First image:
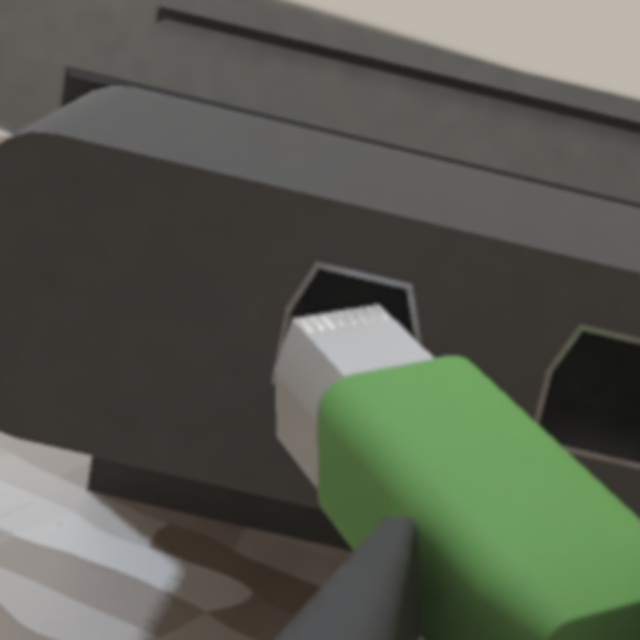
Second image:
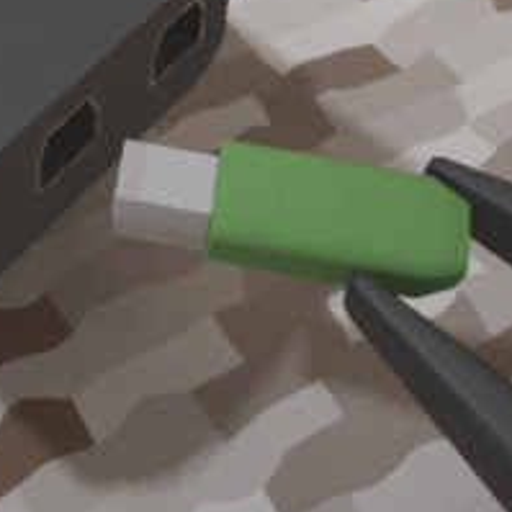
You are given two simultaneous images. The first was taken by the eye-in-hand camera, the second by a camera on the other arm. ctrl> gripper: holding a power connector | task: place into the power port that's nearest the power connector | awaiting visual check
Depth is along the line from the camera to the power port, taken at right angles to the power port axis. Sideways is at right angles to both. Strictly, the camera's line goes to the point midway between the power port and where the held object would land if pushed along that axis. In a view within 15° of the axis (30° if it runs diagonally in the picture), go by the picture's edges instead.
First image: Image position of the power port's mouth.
(350, 336)
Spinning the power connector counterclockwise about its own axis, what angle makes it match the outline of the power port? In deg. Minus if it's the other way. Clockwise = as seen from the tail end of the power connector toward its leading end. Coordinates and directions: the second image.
-12
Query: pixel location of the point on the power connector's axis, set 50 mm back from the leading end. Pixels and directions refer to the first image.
(564, 620)
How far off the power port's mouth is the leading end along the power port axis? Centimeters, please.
1.19 cm
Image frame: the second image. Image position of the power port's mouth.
(68, 141)
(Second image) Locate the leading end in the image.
(119, 181)
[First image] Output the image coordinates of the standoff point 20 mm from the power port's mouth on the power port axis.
(323, 396)
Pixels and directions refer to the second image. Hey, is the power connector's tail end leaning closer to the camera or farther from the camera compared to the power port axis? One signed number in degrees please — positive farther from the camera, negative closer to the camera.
16
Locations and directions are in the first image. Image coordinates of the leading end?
(335, 368)
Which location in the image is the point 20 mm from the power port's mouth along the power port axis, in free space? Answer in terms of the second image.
(156, 211)
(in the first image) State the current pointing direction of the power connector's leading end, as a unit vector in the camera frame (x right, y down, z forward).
[-0.46, -0.44, 0.77]
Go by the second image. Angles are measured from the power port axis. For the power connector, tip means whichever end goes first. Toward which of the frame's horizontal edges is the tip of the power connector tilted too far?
Toward the bottom edge
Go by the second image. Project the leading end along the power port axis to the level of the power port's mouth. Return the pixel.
(68, 140)
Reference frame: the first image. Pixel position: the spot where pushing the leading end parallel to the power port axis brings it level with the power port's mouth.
(351, 334)
